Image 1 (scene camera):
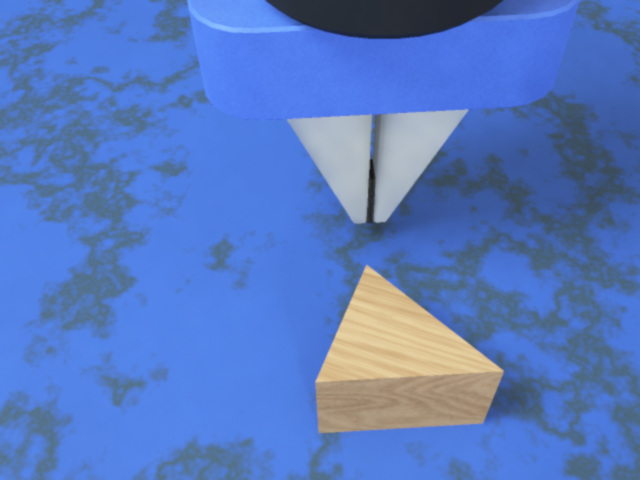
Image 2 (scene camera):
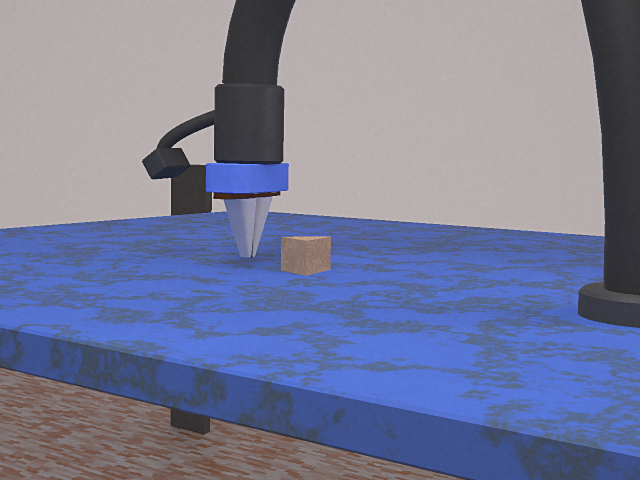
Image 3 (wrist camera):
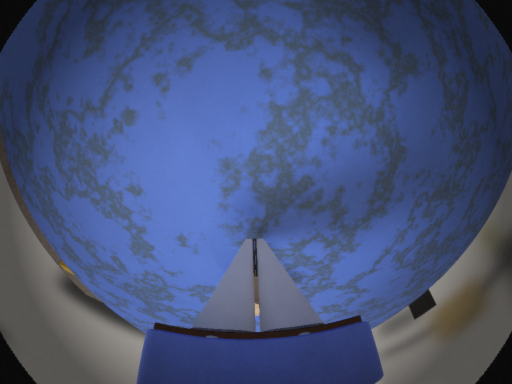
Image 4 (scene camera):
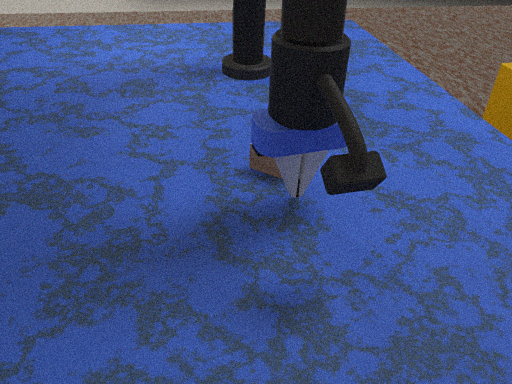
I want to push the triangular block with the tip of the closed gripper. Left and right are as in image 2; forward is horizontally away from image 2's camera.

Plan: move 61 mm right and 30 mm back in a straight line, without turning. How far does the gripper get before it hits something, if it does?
About 34 mm
